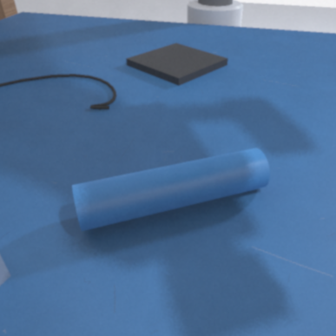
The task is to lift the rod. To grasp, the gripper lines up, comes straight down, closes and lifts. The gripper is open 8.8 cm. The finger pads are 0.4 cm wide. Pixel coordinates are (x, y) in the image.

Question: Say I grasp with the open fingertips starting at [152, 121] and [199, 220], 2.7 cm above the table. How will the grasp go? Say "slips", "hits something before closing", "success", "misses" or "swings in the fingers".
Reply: misses
